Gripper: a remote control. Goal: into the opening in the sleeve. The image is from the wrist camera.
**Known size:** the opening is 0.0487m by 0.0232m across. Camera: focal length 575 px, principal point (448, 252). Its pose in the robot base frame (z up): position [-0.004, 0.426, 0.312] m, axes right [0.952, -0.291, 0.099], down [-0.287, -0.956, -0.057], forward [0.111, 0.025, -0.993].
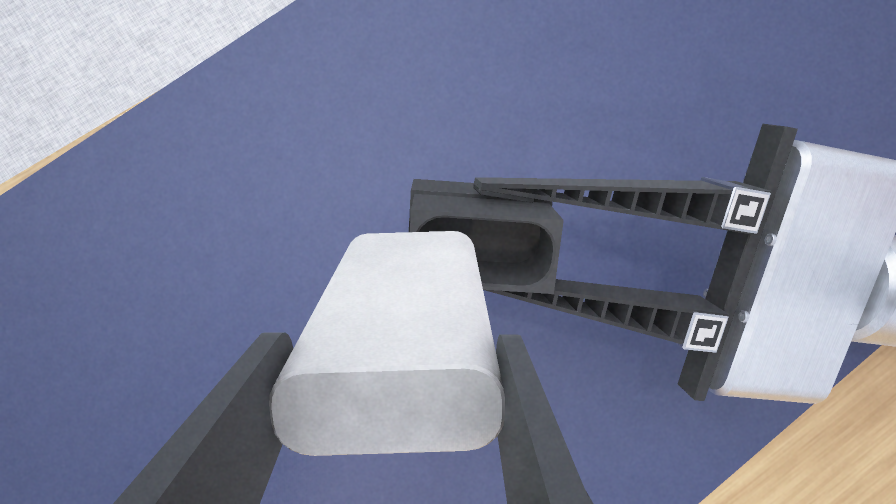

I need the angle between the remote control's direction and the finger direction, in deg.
0°
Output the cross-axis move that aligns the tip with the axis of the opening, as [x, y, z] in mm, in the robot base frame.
[24.5, -6.3, 2.5]
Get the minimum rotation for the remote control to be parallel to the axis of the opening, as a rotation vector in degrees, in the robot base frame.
[0, 0, 0]
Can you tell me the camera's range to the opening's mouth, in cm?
20.2 cm
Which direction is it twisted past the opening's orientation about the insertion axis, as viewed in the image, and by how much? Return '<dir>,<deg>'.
counterclockwise,6
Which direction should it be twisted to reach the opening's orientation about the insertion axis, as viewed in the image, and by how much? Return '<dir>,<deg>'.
clockwise,6
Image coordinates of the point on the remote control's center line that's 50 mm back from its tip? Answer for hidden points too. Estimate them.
(402, 313)
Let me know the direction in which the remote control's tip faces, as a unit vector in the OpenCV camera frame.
[-0.01, -0.29, 0.96]
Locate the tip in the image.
(411, 257)
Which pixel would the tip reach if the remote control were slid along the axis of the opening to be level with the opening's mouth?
(411, 256)
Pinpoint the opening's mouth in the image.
(484, 252)
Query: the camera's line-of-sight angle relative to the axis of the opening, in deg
17°
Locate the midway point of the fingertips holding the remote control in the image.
(395, 364)
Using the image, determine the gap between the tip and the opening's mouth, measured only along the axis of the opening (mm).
2 mm
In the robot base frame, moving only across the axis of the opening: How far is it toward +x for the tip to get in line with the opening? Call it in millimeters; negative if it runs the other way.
25
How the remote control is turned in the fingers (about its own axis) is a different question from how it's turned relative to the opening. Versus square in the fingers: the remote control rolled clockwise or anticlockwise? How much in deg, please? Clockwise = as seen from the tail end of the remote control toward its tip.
anticlockwise, 3°
